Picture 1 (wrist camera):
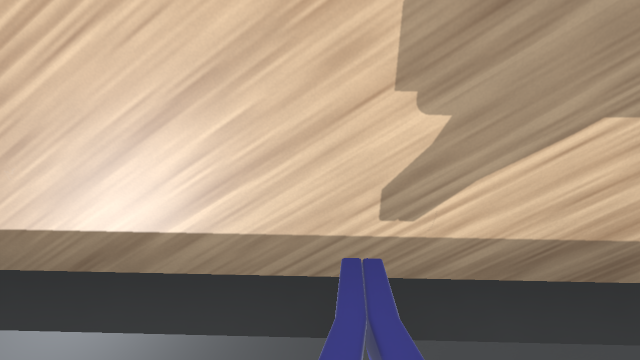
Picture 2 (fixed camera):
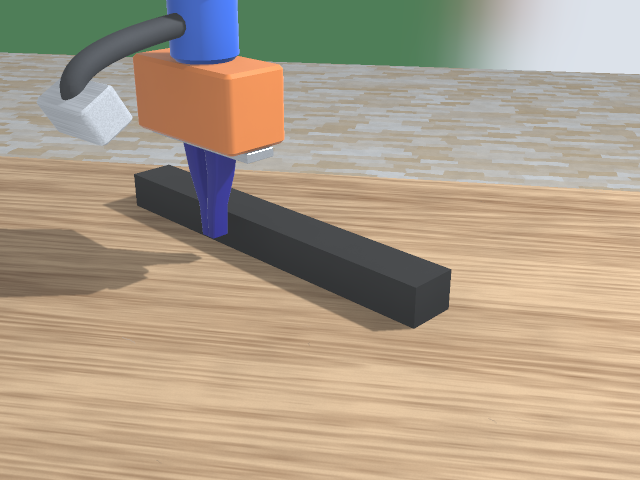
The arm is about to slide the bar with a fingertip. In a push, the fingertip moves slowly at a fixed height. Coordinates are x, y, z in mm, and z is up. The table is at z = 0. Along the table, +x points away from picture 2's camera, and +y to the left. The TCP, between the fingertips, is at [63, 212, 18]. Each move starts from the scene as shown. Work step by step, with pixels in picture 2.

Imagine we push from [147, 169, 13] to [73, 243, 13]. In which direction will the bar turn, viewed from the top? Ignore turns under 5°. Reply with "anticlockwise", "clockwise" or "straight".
Center of mass: [270, 232]
Path: [284, 196] to [172, 234]
Looking along the push, its line passes 45 mm right of the center of mass.
Pushing on the right turns it counterclockwise.
Answer: anticlockwise

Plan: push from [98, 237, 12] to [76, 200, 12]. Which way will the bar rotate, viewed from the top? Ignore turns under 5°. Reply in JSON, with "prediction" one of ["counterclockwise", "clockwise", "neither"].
Center of mass: [270, 232]
Path: [186, 221] to [235, 233]
Looking along the push, its line passes 12 mm right of the center of mass.
The fingertip meets that side 76° from head-on, so it slides along it, and the force ends up near the center of mass.
Answer: {"prediction": "neither"}

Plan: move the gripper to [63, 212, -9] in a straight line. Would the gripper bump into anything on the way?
Path of the gripper's tip: [215, 233] to [217, 270]
Height above the table: 18 mm to -9 mm
After 19 mm, a finger hits the table at [210, 260].
Answer: Yes

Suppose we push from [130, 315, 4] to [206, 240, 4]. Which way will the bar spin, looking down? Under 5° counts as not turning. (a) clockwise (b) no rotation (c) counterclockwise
Center of mass: [270, 232]
Path: [88, 215] to [203, 180]
Looking along the push, its line passes 137 mm left of the center of mass.
Pushing on the left turns it clockwise.
Answer: a

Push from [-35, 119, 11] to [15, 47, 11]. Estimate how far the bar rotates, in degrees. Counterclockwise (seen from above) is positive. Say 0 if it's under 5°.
Center of mass: [270, 232]
Path: [363, 313] to [476, 274]
Looking along the push, its line passes 124 mm right of the center of mass.
Pushing on the right turns it counterclockwise.
Answer: 21

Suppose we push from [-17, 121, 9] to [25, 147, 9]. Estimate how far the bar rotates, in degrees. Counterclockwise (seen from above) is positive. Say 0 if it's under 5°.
Center of mass: [270, 232]
Path: [357, 301] to [313, 269]
Looking along the push, its line passes 1 mm left of the center of mass.
That leaves almost no lever to turn it.
Answer: 0
